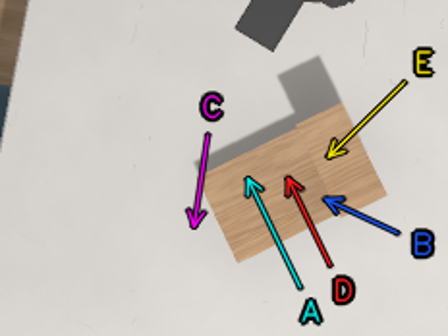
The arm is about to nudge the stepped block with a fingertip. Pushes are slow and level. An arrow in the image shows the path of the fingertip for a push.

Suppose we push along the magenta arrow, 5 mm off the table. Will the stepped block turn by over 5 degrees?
Yes.
